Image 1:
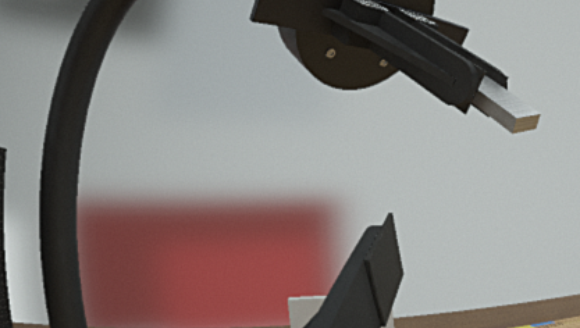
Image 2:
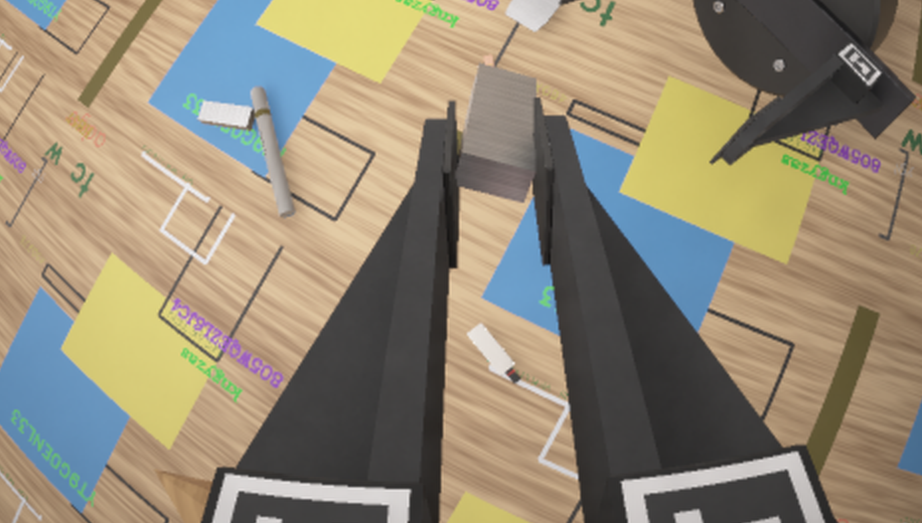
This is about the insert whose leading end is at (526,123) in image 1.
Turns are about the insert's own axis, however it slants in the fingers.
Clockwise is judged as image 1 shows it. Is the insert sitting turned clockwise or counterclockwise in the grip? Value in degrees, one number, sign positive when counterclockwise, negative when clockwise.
16
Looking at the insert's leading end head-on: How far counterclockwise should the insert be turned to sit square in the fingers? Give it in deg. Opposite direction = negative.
-16
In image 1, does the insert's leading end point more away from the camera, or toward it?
toward
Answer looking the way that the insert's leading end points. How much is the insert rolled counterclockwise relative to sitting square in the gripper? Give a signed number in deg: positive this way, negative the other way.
-16
